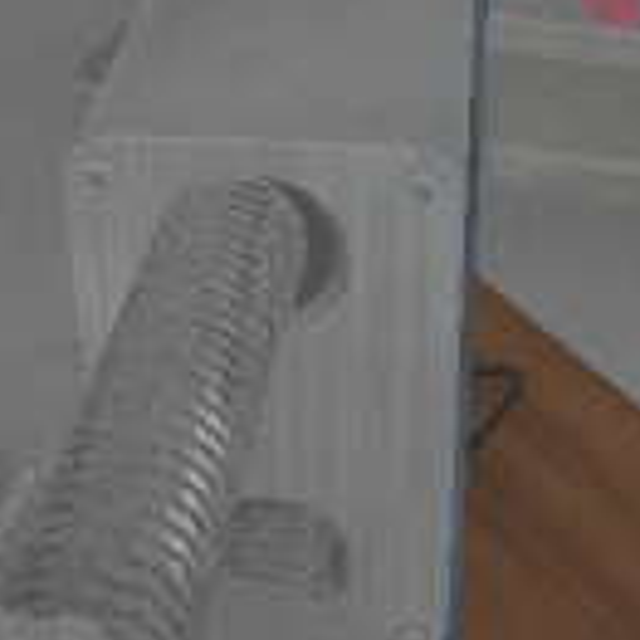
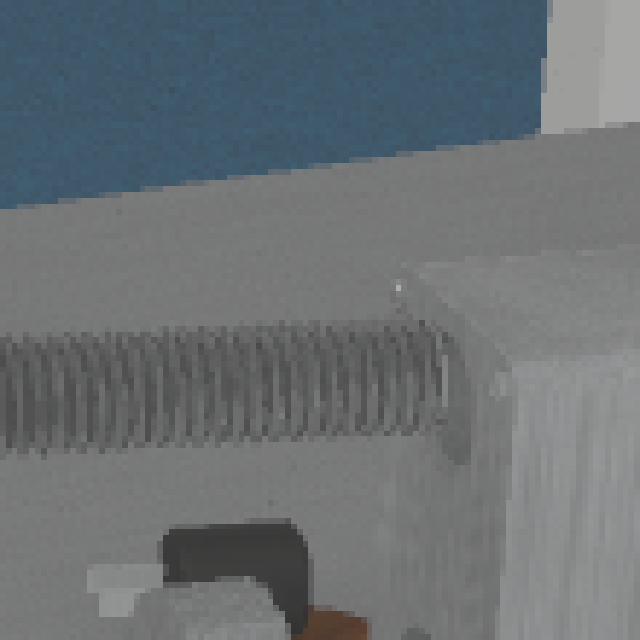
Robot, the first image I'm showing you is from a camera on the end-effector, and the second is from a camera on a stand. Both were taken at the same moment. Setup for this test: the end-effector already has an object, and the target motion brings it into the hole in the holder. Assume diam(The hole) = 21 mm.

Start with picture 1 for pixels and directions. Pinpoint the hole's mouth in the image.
[258, 257]

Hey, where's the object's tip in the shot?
[236, 234]

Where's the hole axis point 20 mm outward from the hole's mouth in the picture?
[237, 341]

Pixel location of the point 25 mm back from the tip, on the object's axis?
[197, 337]

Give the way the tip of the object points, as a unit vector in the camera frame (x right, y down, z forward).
[0.11, -0.52, 0.85]

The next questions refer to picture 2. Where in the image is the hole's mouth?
[444, 404]

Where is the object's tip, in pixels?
[431, 374]

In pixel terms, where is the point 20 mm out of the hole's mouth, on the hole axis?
[331, 414]

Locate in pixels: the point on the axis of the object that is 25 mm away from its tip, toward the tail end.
[287, 381]

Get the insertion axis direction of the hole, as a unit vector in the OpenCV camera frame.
[0.93, -0.08, 0.35]

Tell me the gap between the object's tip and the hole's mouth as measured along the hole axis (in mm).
1.6

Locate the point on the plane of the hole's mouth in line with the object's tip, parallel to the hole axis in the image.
[440, 373]

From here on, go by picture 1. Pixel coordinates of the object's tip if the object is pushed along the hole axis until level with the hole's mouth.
[238, 227]

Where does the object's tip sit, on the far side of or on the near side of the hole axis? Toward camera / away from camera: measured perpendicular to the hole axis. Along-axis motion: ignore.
near side

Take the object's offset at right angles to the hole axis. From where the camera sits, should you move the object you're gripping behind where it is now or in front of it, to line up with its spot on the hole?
Behind

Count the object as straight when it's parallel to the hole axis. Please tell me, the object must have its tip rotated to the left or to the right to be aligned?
To the left.

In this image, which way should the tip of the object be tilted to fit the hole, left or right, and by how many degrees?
Left, 3 degrees

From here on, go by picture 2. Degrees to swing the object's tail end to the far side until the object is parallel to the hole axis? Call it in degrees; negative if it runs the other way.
-2

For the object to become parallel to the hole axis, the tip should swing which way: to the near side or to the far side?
far side

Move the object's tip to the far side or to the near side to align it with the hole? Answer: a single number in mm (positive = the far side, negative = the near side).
-0.5

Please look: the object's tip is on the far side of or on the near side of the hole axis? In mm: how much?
0.5 mm to the far side
